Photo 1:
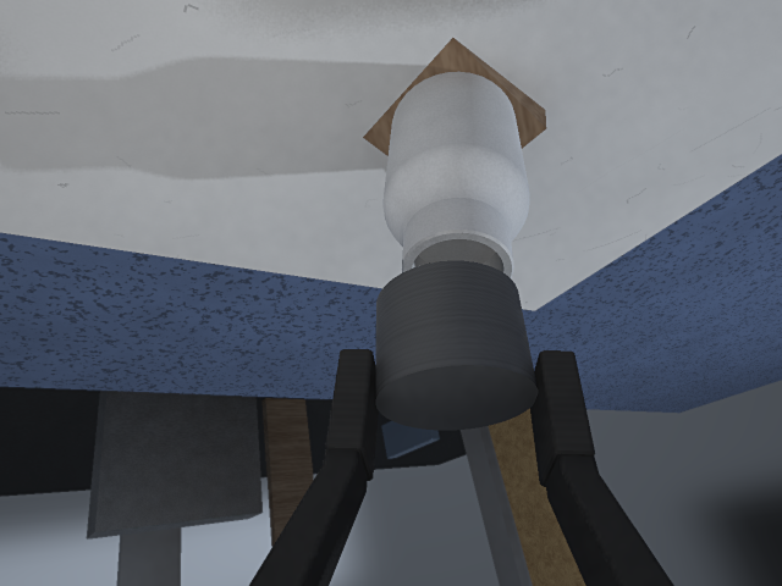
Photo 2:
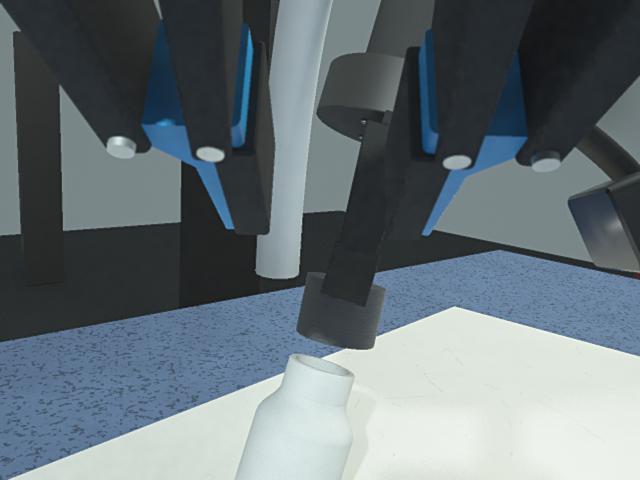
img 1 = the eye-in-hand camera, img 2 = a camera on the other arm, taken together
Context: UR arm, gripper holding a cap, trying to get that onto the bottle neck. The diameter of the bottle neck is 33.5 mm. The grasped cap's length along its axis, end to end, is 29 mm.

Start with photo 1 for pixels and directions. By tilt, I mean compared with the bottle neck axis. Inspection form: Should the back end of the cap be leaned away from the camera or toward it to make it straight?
The back end should be leaned 5° toward the camera.
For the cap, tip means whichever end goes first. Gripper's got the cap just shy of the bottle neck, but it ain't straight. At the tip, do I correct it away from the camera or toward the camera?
Away
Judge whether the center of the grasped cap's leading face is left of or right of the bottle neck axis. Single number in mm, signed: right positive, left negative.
-3.2
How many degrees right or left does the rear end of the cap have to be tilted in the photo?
4° left.
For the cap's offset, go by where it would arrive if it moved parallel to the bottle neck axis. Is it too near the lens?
Yes
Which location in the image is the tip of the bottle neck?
[457, 272]
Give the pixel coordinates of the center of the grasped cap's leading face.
[446, 304]
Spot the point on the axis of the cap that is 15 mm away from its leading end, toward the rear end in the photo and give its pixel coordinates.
[451, 352]
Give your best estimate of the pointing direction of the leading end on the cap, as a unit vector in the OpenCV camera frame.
[-0.02, -0.82, 0.57]
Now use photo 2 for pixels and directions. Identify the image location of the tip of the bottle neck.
[322, 364]
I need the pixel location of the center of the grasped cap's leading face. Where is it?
[334, 338]
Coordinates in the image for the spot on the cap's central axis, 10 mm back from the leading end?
[338, 318]
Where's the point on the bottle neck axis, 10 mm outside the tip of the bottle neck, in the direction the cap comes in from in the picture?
[328, 345]
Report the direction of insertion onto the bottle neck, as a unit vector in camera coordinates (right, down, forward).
[-0.30, 0.95, -0.02]
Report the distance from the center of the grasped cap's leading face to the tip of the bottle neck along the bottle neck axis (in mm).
13.9
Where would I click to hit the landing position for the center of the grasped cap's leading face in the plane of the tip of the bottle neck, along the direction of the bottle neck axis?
[326, 364]
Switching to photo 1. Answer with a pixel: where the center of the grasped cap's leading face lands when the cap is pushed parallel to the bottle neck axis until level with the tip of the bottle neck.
[446, 268]
